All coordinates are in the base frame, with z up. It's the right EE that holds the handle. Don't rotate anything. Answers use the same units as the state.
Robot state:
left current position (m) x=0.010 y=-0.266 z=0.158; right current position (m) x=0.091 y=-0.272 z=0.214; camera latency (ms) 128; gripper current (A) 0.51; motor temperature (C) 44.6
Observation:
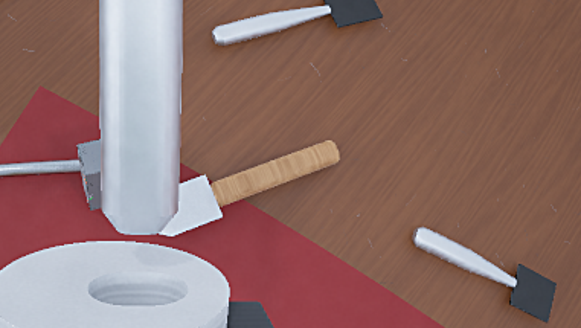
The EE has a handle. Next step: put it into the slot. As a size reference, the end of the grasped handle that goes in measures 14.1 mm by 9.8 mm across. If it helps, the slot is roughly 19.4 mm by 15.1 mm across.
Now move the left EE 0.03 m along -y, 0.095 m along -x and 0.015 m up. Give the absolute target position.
x=-0.085 y=-0.296 z=0.173
